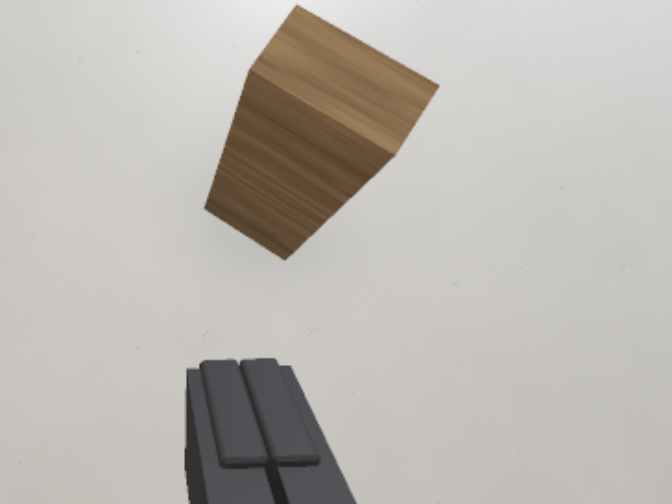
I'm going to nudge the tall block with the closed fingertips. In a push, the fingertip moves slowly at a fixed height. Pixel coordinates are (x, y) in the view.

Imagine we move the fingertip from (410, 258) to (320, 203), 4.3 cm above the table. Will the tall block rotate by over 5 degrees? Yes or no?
No
